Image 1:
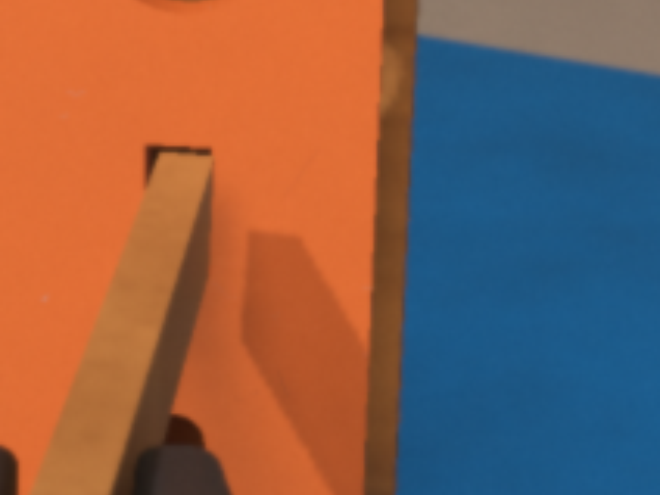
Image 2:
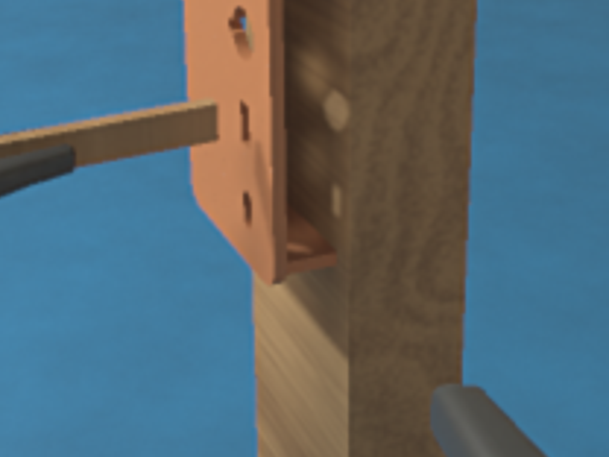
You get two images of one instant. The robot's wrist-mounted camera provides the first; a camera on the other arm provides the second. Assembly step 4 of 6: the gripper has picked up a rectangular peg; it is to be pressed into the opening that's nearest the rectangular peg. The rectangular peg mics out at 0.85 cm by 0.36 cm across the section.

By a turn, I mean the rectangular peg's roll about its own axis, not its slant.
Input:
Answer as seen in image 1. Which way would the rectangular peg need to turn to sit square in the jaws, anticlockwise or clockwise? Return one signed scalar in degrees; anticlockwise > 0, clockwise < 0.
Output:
1
